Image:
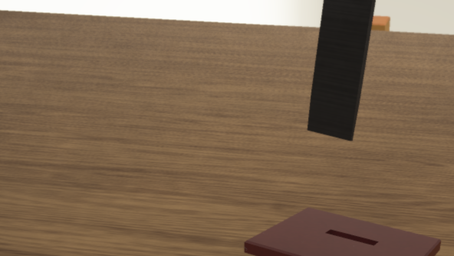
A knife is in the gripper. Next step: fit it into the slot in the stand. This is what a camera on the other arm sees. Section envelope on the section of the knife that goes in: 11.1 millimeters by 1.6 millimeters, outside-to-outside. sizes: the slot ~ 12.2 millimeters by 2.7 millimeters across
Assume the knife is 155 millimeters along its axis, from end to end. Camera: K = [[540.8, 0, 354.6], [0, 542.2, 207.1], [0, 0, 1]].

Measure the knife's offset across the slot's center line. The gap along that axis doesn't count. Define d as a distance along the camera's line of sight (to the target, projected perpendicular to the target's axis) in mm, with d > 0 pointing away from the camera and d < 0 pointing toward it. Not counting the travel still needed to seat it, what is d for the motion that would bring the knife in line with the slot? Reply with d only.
-2.6

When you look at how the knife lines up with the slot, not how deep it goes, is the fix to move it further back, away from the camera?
No

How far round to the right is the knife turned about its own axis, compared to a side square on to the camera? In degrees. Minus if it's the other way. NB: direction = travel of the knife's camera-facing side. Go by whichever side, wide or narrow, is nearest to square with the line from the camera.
-29
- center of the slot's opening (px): (351, 237)
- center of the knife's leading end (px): (329, 135)
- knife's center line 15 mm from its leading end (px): (339, 64)
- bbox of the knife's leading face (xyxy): [307, 130, 352, 141]
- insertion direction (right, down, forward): [-0.08, 0.94, 0.33]
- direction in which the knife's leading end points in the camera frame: [-0.16, 0.95, 0.28]
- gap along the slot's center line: 0.0222 m
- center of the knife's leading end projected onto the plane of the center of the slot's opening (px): (323, 230)
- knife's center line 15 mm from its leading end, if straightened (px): (334, 64)
